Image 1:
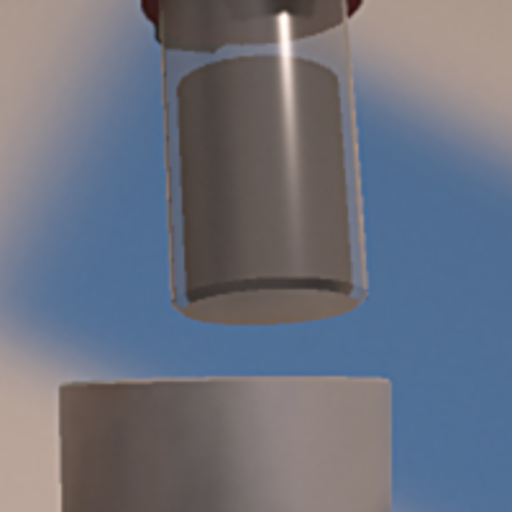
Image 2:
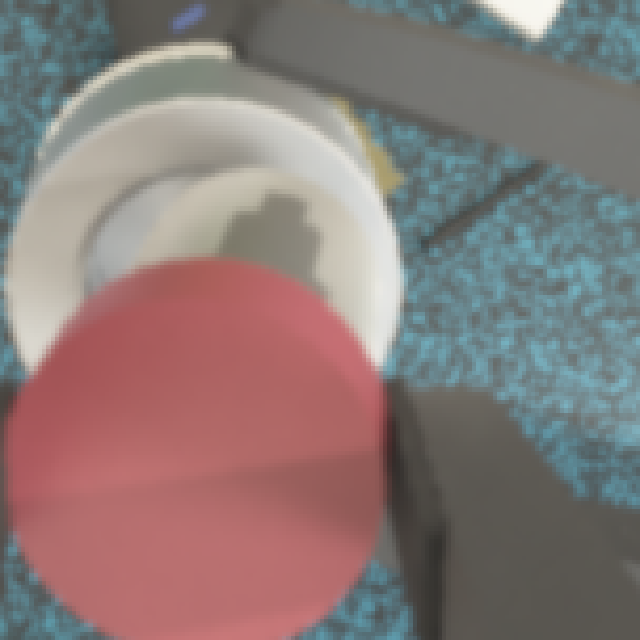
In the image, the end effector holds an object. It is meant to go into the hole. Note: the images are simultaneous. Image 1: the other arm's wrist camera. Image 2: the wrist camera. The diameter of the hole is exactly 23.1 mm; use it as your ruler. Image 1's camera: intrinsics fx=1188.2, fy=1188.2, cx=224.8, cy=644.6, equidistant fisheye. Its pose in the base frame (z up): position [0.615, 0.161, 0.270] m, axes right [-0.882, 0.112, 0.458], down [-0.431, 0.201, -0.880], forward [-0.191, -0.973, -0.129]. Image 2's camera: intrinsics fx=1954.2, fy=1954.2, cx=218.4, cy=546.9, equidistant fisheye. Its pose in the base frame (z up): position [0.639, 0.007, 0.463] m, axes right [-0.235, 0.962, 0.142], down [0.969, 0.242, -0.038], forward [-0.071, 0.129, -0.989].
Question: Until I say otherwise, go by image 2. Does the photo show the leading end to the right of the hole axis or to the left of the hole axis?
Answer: Right

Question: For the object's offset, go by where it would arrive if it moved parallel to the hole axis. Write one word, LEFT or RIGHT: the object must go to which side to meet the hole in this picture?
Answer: LEFT

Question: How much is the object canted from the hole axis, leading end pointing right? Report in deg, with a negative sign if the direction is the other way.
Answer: +7

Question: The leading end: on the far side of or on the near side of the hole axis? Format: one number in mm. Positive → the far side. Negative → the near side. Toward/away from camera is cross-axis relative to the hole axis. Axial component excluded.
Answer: -3.2

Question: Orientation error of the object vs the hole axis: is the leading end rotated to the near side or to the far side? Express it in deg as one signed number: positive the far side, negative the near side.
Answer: +1

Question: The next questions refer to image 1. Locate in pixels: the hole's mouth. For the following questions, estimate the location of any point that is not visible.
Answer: (224, 379)

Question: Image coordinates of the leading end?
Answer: (270, 308)

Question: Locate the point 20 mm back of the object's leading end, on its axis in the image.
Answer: (261, 142)

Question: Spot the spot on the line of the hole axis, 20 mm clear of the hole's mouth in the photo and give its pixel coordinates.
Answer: (222, 209)

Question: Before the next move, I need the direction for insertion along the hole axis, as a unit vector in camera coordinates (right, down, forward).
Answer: [0.01, 0.98, 0.20]

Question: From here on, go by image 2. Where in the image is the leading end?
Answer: (260, 283)

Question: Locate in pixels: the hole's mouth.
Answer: (203, 293)

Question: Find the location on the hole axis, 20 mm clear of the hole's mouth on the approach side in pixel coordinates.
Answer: (205, 364)

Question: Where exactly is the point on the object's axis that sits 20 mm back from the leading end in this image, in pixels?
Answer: (236, 351)

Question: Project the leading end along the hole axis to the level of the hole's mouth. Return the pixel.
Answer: (257, 258)

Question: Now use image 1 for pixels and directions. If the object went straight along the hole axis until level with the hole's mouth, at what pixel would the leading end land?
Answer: (271, 378)
